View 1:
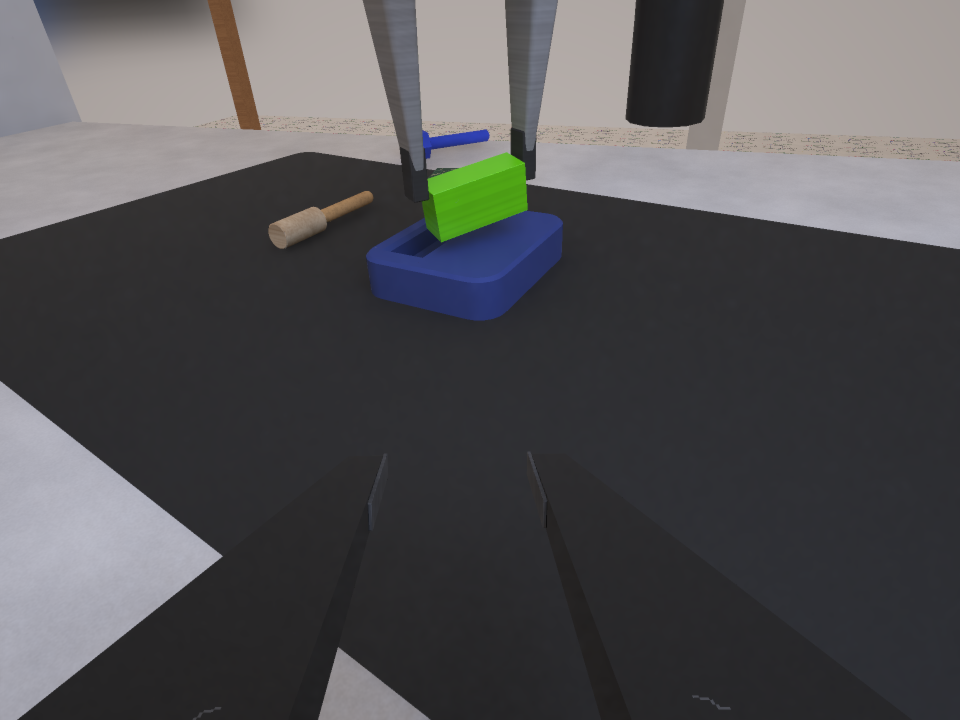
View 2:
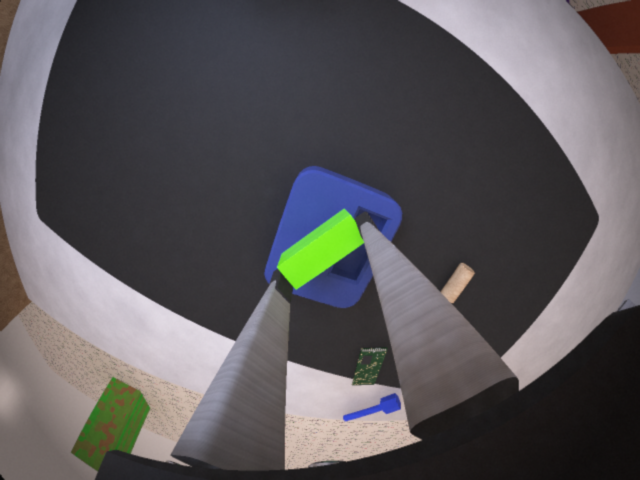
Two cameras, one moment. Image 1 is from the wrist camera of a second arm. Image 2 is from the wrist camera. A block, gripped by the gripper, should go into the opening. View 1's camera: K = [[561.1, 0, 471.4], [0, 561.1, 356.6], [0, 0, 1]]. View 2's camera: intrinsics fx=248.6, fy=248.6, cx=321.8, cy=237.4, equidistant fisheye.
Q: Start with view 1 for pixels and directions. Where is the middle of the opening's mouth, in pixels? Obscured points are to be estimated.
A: (432, 234)
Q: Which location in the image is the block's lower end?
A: (477, 219)
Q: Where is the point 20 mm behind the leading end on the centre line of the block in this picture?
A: (472, 177)
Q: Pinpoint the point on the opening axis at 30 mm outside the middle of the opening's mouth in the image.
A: (426, 171)
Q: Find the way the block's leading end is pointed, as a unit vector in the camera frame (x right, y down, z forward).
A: [0.12, 0.73, 0.67]
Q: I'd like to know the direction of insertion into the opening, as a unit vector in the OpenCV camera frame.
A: [0.05, 0.84, 0.55]
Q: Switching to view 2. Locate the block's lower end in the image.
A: (320, 241)
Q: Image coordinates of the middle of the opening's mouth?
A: (358, 248)
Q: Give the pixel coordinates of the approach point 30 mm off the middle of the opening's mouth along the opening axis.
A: (365, 274)
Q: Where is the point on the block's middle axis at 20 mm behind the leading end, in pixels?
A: (321, 252)
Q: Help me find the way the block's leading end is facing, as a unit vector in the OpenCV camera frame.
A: [-0.05, -0.25, 0.97]
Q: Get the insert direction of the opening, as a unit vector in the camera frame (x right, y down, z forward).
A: [0.00, -0.41, 0.91]
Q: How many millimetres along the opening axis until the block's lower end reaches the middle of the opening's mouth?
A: 11 mm
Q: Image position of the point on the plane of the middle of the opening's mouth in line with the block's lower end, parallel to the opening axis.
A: (320, 234)
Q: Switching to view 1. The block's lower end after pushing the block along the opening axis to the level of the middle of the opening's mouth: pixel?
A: (478, 242)
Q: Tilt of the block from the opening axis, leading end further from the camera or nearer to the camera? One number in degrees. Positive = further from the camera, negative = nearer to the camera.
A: 9
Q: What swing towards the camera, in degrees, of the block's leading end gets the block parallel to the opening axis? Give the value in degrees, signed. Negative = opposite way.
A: 9
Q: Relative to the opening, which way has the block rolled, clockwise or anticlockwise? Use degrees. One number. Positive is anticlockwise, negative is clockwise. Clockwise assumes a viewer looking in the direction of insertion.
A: -33
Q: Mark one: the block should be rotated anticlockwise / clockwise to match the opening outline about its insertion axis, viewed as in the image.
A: anticlockwise
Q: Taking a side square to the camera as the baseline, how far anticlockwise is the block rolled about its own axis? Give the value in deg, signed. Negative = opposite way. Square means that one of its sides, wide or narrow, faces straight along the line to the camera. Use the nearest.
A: 25
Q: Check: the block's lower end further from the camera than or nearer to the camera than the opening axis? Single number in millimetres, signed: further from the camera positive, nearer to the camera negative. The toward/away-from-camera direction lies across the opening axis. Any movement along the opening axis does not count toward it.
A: -15
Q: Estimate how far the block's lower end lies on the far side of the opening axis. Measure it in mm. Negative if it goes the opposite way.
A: -15
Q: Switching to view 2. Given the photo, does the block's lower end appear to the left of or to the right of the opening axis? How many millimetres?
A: Left, 22 mm
